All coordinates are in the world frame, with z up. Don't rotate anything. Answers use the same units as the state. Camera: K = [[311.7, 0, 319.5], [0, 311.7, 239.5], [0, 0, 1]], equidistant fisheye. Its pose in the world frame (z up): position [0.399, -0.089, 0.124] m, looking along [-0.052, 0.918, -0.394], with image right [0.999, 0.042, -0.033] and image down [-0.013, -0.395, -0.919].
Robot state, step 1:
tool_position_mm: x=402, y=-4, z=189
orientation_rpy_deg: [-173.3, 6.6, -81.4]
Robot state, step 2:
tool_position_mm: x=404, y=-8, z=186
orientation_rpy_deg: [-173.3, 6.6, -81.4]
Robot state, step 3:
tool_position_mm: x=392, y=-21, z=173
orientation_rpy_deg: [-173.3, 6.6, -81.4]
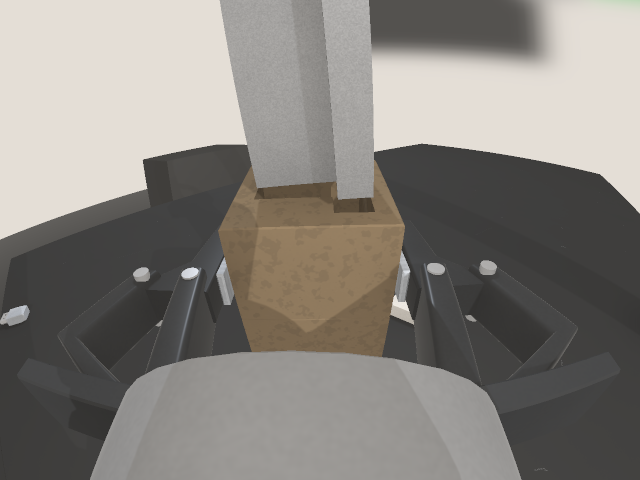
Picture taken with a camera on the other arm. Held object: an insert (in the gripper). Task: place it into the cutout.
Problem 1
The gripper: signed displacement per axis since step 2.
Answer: x=-12, y=-13, z=-13
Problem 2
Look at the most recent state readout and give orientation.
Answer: [-173.3, 6.6, -81.4]
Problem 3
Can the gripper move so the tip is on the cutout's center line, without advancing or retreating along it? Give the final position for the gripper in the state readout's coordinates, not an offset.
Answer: x=392, y=-21, z=173
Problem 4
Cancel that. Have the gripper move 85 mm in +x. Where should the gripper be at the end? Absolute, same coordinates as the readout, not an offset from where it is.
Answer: x=477, y=-21, z=173
